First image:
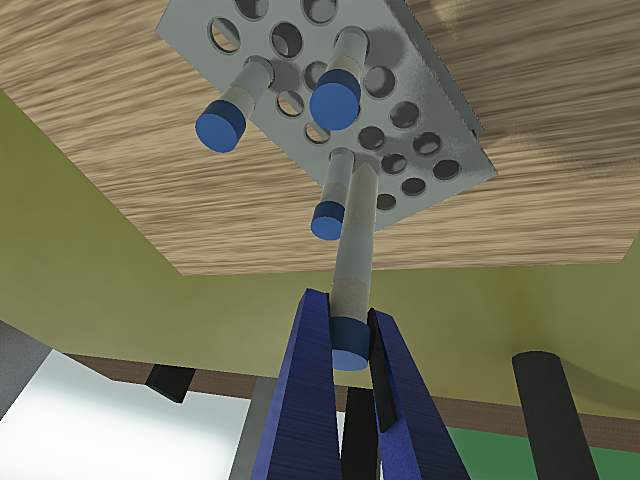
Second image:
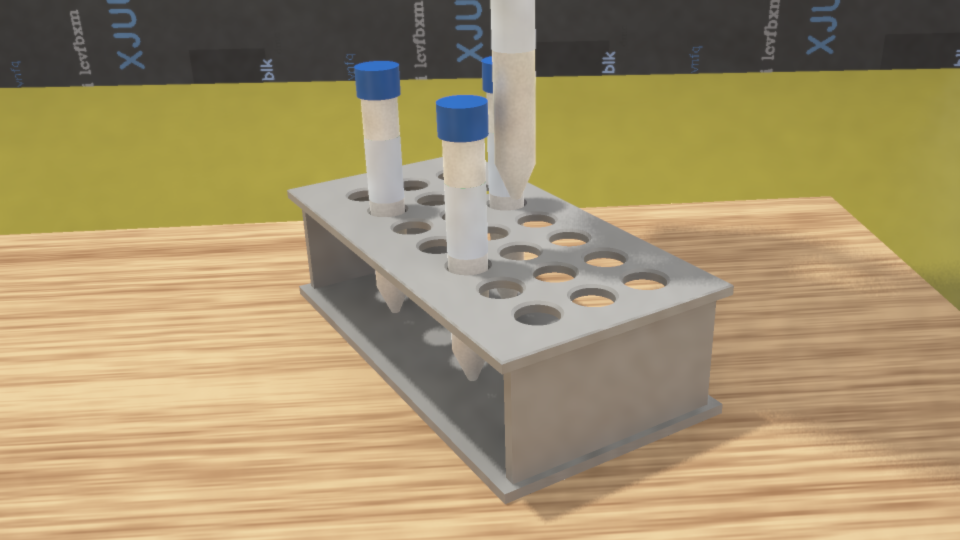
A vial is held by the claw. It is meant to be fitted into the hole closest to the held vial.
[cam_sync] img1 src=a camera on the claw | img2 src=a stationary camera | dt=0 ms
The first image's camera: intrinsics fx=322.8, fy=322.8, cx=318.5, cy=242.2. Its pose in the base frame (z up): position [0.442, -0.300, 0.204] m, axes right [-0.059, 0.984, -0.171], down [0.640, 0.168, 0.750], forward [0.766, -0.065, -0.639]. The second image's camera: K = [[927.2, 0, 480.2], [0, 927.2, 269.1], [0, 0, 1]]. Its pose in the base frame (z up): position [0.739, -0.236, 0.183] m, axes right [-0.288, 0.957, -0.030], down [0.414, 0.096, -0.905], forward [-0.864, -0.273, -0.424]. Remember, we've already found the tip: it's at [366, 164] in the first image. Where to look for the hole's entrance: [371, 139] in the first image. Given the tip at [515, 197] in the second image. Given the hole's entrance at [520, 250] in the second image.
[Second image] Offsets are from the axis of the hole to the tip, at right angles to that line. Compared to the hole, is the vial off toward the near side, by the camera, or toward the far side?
Toward the near side, 1.5 mm.
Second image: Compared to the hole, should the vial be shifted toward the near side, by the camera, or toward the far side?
Toward the far side, 1.5 mm.
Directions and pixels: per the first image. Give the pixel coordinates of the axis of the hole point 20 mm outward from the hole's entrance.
[367, 167]
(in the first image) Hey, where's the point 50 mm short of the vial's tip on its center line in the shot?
[353, 265]
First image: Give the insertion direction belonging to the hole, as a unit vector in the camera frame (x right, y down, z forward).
[0.17, -0.75, 0.64]
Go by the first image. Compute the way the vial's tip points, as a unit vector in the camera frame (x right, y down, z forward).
[0.17, -0.75, 0.64]
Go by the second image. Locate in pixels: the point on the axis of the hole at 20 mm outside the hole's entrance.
[519, 180]
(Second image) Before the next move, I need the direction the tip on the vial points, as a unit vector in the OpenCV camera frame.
[0.03, 0.91, 0.42]
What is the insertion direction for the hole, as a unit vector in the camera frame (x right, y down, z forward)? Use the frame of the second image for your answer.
[0.03, 0.91, 0.42]
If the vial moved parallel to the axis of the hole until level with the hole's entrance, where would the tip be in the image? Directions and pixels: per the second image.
[516, 253]
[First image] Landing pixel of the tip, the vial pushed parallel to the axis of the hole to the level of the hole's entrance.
[369, 142]
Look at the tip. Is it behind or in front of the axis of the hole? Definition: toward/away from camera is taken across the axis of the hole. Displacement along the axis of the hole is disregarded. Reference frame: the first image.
Behind
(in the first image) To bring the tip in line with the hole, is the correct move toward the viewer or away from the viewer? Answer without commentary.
Toward
